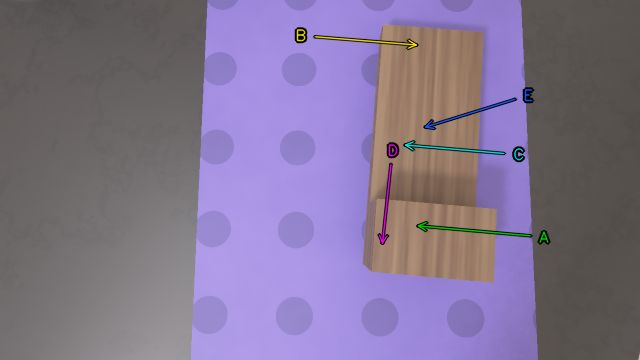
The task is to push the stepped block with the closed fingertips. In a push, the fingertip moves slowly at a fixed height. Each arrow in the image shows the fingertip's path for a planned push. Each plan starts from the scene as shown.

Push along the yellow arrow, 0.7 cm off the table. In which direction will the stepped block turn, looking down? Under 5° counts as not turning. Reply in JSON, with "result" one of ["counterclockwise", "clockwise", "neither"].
{"result": "clockwise"}

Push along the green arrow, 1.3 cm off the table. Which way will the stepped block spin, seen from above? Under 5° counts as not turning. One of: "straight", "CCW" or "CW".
CW
